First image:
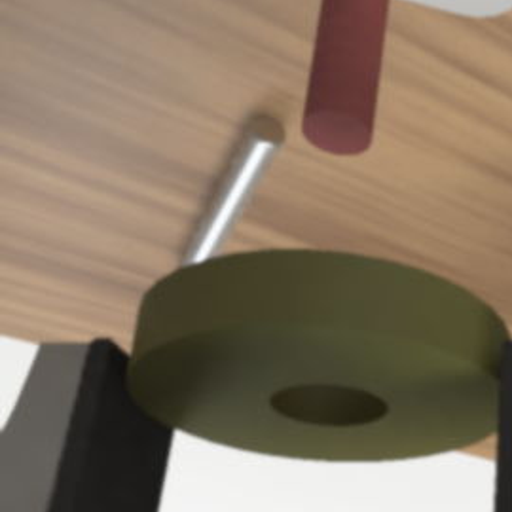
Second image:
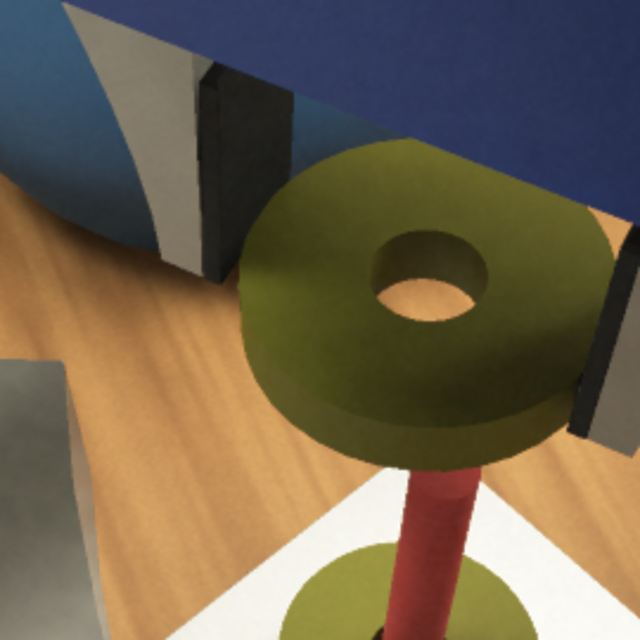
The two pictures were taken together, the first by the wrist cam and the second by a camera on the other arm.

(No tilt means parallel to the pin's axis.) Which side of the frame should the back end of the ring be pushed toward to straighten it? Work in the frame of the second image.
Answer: Right
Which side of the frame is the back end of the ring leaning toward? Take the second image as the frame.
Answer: Left
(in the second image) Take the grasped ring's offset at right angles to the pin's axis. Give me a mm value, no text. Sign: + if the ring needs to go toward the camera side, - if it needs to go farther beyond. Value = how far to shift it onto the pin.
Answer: -2.0
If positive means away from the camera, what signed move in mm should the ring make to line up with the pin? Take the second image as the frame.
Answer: +2.0 mm
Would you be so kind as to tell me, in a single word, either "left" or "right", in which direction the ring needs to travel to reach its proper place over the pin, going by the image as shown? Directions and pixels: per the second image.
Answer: right
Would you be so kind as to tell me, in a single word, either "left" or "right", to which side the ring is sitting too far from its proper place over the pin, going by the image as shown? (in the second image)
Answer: left
